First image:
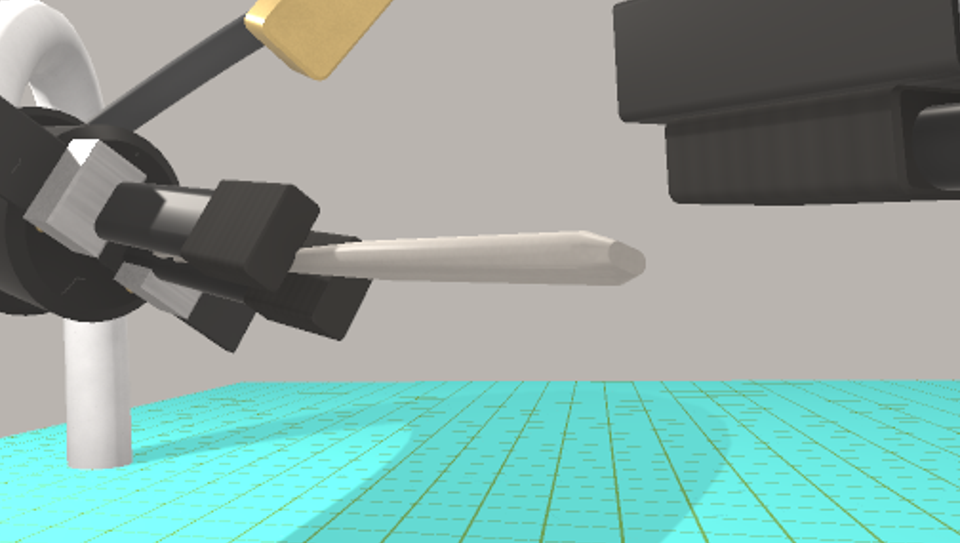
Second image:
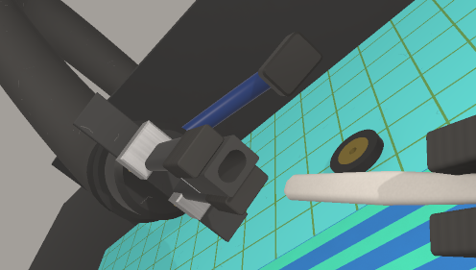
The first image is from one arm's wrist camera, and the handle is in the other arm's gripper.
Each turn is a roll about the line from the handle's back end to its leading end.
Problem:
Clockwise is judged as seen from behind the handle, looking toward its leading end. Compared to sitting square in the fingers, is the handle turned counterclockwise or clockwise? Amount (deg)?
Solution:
clockwise, 12°
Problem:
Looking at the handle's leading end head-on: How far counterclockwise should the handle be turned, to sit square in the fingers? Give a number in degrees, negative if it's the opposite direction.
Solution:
-12
